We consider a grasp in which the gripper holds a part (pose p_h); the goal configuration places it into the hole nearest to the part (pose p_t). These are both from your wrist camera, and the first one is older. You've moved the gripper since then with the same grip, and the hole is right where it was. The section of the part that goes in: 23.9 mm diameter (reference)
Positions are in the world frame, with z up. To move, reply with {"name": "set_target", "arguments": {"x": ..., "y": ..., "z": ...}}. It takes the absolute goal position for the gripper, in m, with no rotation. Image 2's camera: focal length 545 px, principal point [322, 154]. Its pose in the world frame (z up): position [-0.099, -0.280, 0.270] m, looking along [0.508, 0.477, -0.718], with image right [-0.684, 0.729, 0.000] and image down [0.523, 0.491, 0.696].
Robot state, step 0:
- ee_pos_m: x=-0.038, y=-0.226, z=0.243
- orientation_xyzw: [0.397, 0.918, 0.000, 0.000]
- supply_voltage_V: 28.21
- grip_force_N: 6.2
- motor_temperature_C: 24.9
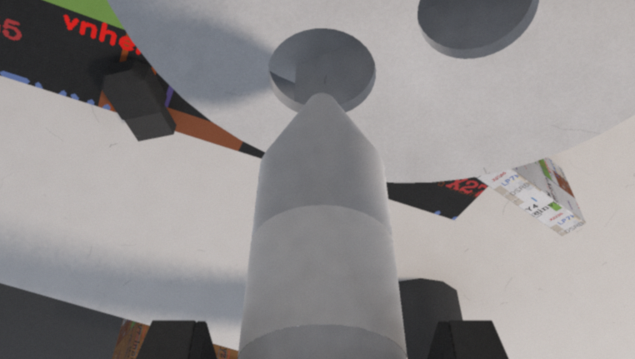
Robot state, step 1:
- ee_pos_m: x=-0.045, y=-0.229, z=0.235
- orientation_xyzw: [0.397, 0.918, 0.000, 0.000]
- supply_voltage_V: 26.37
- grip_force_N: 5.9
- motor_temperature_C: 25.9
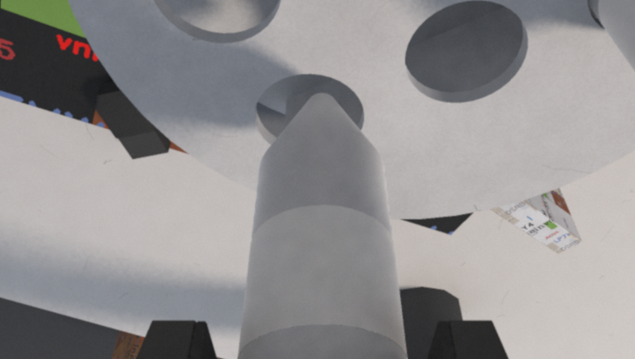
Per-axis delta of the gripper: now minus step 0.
x=-0.007, y=-0.003, z=-0.008
